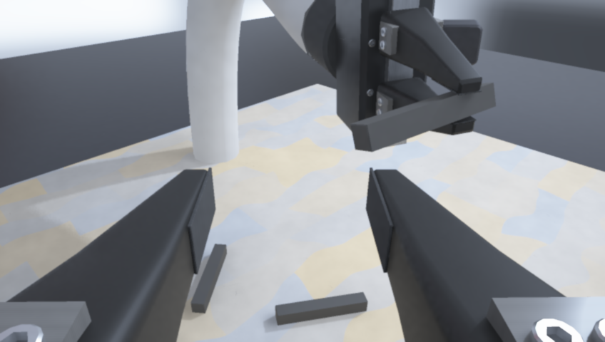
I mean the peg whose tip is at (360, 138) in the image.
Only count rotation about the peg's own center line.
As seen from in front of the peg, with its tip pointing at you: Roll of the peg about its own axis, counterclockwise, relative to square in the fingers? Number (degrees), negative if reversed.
18.6
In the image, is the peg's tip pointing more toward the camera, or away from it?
Toward
